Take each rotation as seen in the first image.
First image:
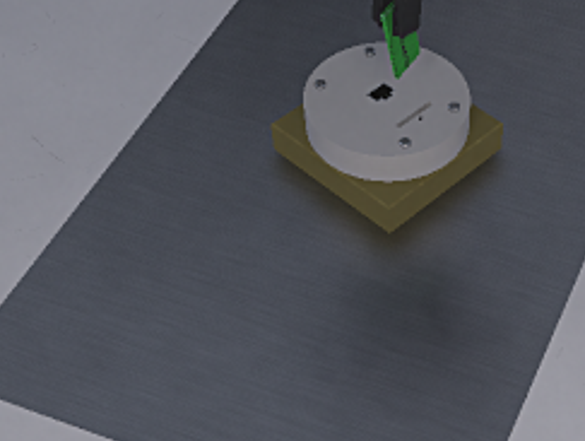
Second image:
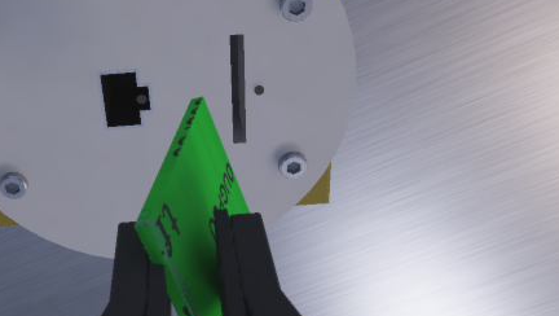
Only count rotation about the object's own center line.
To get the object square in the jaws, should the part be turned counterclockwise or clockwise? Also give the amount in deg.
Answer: Clockwise, 17°
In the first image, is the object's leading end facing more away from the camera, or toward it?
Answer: Away
